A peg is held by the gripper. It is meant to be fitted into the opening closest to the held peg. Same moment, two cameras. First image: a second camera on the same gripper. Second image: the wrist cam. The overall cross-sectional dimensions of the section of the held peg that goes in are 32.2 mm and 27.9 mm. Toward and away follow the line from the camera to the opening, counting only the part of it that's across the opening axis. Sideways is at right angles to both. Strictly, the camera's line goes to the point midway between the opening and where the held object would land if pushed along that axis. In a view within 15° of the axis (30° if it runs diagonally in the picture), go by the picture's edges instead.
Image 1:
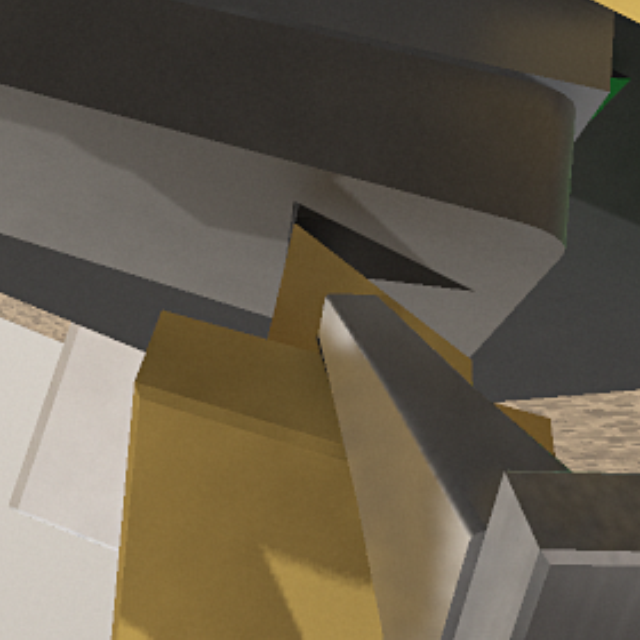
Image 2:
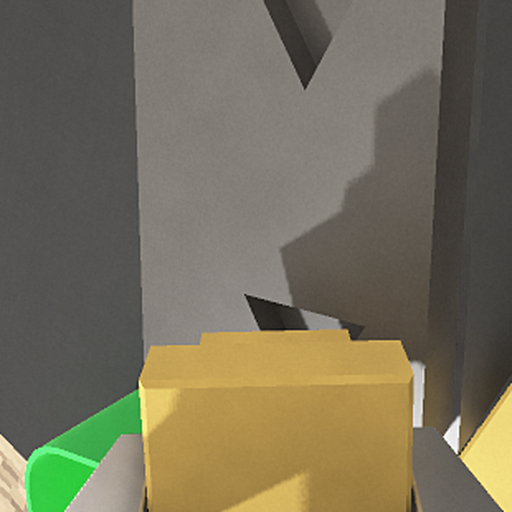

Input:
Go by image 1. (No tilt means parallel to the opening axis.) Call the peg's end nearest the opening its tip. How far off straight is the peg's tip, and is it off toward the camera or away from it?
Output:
34°, away from the camera
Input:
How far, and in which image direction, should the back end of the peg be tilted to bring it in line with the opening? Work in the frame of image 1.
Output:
2° to the left
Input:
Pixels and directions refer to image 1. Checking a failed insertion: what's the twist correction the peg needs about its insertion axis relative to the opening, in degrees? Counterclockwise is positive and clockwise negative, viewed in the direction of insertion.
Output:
-2°
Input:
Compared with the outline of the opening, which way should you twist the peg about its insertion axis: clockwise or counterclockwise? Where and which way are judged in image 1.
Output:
Twist it clockwise.
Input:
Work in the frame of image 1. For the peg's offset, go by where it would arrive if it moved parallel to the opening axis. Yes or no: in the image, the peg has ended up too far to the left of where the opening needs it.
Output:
No
